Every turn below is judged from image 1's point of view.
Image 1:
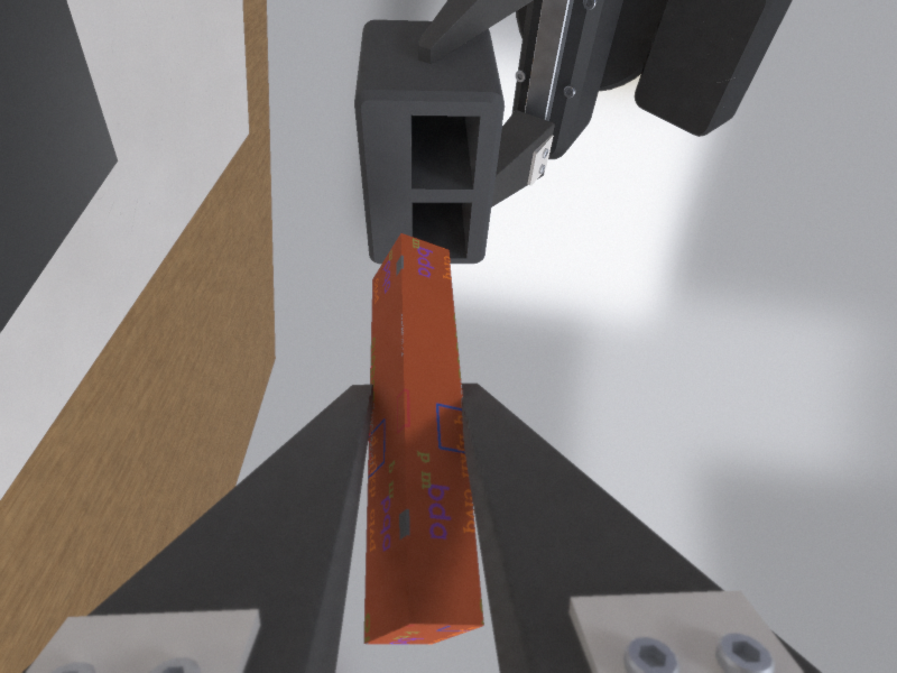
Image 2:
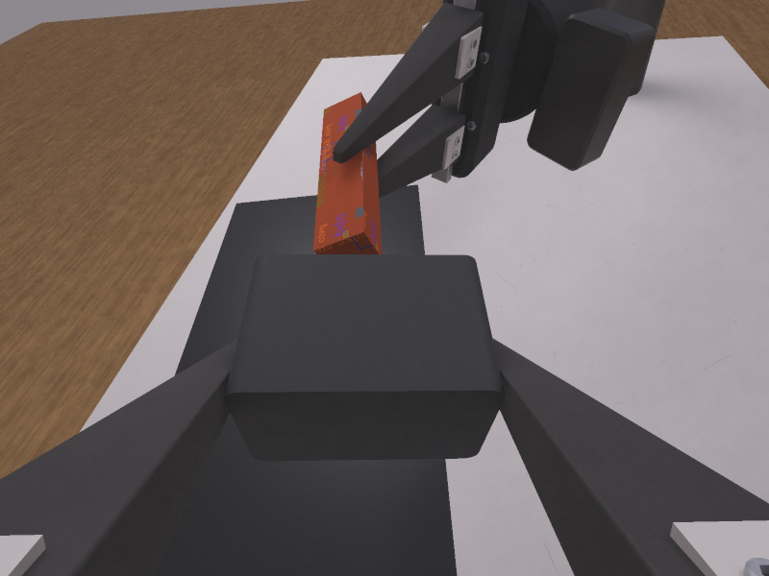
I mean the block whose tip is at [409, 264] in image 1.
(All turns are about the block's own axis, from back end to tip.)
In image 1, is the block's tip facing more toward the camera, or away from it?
Away
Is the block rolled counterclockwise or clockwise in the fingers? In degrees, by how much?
Clockwise, 26°
